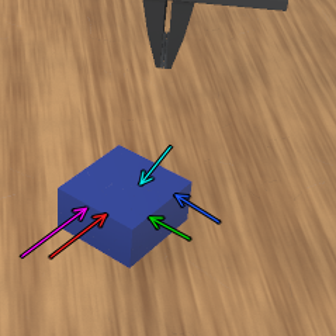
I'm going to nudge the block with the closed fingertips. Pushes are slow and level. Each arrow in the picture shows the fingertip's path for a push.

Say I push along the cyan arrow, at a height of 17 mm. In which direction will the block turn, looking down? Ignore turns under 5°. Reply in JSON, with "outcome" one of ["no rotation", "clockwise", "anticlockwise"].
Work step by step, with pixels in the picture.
The push goes from (170, 146) to (140, 183).
In the picture, it goes mostly down.
The center of mass is at (124, 204).
The push's line passes through the center of mass.
Pushing down, through the center of mass, slides it with almost no turn.
Answer: {"outcome": "no rotation"}
